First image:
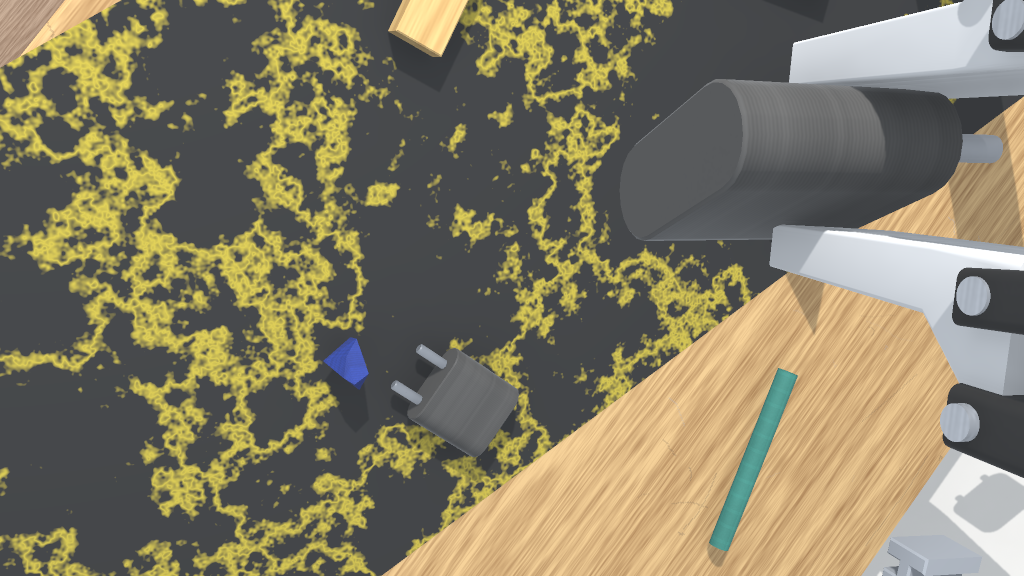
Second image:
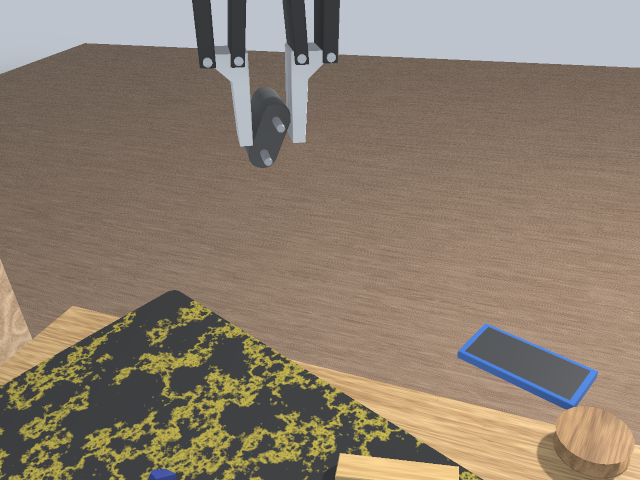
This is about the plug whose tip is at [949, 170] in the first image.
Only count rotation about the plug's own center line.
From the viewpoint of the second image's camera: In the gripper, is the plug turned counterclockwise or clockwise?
clockwise
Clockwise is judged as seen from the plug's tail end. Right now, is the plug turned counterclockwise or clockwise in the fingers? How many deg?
22° counterclockwise
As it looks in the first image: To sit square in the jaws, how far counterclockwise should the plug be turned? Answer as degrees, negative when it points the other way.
-22
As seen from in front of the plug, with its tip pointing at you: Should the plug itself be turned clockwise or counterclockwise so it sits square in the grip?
counterclockwise
